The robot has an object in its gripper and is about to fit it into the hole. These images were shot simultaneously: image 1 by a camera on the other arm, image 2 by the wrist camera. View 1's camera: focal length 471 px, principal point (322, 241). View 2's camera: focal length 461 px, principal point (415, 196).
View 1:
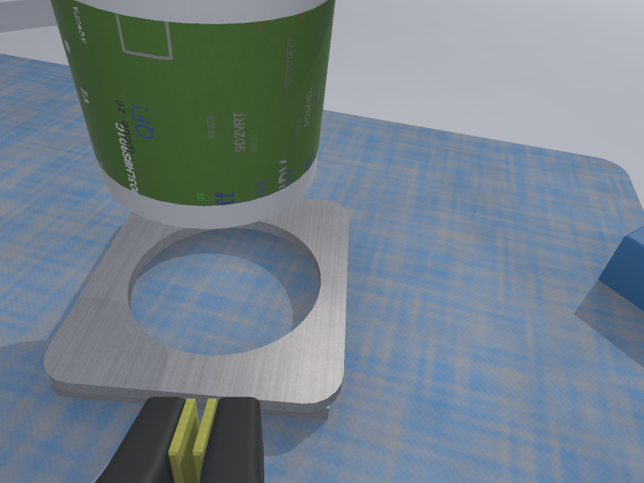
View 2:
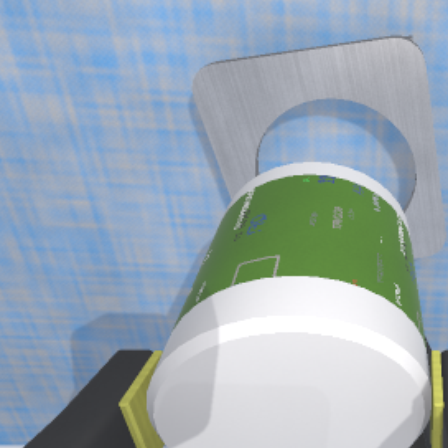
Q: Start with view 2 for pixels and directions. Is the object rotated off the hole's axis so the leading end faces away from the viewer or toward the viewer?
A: toward
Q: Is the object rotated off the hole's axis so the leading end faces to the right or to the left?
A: left
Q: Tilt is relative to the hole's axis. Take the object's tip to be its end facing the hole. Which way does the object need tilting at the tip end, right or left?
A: Right
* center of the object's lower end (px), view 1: (213, 162)
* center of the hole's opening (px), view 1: (227, 276)
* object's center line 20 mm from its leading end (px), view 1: (208, 98)
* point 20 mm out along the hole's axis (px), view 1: (222, 232)
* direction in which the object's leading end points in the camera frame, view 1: [-0.10, 0.70, 0.71]
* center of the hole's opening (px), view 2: (336, 176)
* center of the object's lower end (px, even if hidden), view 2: (318, 239)
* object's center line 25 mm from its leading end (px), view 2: (311, 295)
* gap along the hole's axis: 45.7 mm
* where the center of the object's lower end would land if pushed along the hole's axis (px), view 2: (335, 177)
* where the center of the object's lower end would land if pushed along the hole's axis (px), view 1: (225, 276)
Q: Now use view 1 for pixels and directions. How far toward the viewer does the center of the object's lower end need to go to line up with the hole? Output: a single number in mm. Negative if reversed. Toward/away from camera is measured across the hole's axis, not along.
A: 0.2
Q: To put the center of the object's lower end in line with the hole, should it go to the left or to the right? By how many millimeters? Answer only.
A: 0.5 mm right
